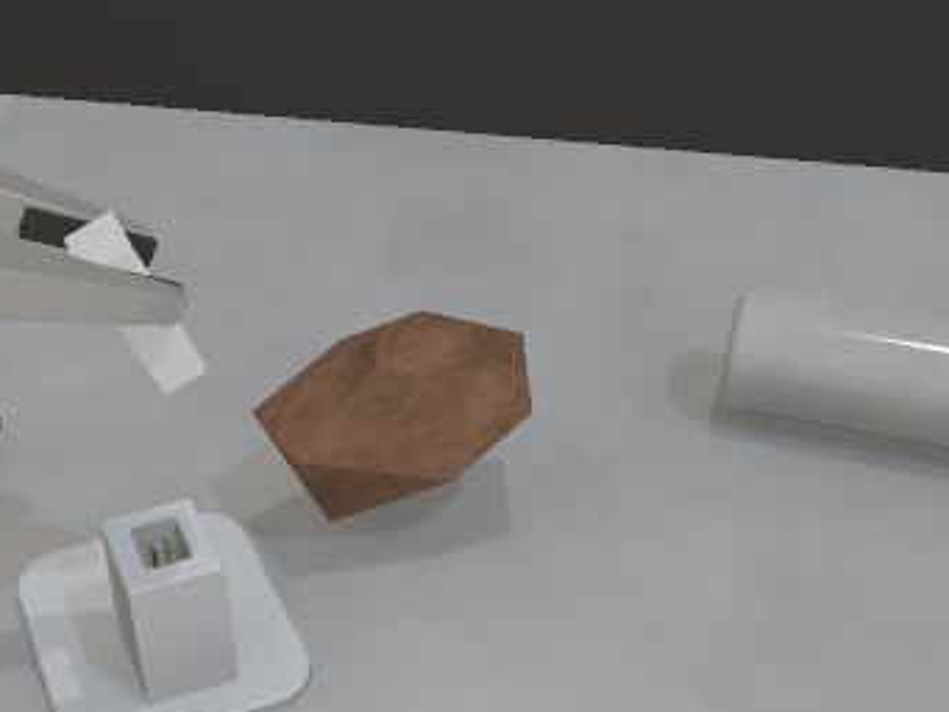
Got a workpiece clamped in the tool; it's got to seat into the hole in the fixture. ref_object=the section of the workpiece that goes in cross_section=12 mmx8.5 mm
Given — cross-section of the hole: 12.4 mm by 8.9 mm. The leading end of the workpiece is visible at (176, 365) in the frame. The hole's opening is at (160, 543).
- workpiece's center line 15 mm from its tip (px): (135, 302)
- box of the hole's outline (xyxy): [128, 516, 193, 570]
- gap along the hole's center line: 37.6 mm
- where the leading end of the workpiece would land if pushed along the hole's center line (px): (199, 532)
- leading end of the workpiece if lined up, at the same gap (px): (134, 376)

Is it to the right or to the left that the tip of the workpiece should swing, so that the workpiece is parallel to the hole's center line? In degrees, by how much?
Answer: 21° left

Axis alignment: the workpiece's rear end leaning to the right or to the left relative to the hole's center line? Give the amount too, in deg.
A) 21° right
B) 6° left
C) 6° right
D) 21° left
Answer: D

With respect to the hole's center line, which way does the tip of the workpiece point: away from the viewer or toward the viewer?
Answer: away

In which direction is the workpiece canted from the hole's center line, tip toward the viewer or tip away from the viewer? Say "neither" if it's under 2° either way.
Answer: away
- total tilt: 21°
